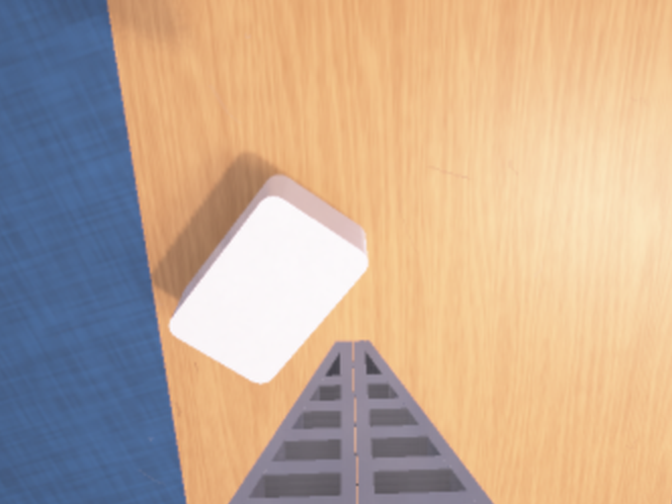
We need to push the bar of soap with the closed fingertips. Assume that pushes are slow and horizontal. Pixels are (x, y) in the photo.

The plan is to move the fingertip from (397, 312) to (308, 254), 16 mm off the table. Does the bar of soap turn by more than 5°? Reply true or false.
true
